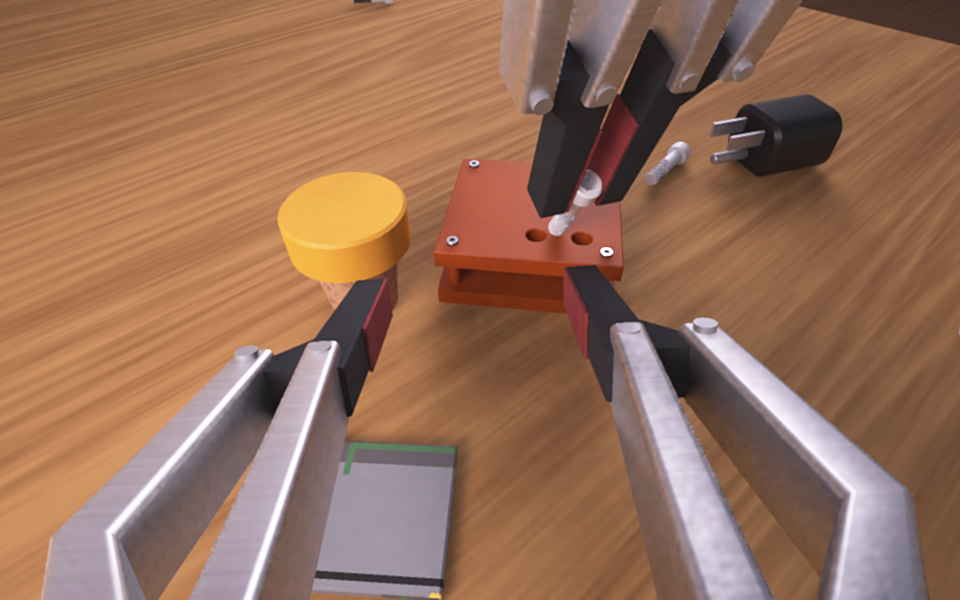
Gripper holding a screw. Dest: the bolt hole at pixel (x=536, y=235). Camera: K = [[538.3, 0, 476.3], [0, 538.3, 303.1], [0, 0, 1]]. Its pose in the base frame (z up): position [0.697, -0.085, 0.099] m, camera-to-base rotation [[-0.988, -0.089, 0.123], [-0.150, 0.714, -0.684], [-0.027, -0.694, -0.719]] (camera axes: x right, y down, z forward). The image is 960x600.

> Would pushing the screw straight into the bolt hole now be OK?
No. Tilt the screw's upper end 14.0° to the left and 25.6° away from the viewer, pivoting on its tip. Move the screw 6.6 mm to the left and 2.6 mm toward the viewer. Then guide it straight in.

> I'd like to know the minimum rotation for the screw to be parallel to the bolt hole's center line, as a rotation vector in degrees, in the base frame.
[25, 15, 0]

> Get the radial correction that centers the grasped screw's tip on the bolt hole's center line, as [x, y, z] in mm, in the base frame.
[6.6, 2.7, 0.0]

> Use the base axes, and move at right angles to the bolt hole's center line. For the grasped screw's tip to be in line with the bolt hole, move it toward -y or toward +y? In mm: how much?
+y, 2.7 mm

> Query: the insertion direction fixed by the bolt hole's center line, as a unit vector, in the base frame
[0.00, 0.00, -1.00]

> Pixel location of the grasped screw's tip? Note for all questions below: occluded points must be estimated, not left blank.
(556, 228)

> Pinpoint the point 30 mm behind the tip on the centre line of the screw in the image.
(587, 184)

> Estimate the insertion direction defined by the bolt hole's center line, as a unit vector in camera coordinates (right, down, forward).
[0.03, 0.69, 0.72]

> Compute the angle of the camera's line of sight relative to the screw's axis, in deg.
30.3°

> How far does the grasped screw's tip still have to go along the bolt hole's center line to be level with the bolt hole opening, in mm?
1.5 mm

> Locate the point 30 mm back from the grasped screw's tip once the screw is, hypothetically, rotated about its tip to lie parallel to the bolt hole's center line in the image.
(564, 148)

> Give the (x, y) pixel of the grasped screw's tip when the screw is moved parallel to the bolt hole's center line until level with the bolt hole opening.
(556, 231)
